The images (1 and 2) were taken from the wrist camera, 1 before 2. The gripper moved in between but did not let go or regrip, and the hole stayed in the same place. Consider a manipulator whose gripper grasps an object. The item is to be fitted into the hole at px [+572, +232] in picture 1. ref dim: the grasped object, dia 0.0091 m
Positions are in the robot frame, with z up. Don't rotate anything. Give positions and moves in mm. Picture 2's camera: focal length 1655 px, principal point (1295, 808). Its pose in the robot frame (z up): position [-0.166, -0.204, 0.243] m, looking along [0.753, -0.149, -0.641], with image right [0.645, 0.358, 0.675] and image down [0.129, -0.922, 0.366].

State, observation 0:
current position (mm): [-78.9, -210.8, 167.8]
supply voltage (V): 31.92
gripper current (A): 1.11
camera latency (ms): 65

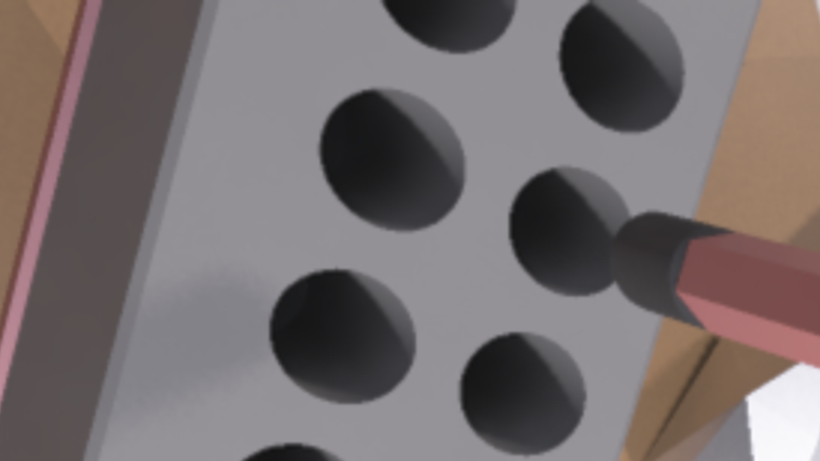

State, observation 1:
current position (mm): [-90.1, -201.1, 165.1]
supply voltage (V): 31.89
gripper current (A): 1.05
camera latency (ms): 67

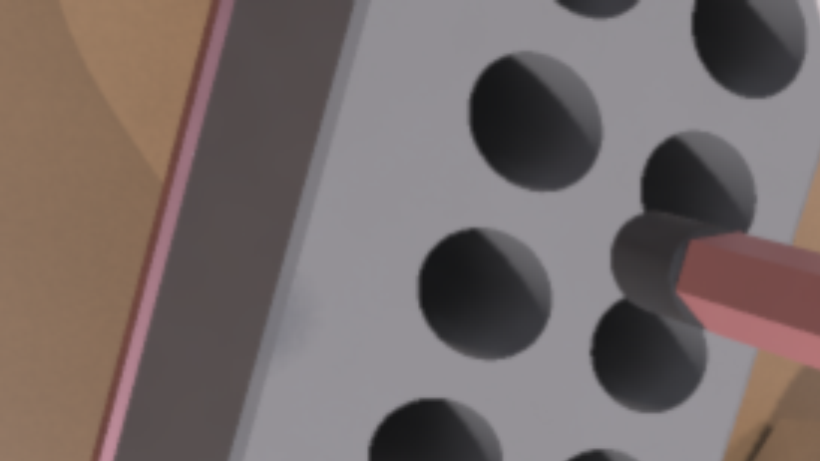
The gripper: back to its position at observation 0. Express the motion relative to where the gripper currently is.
[11.2, -9.7, 2.7]

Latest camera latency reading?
67 ms
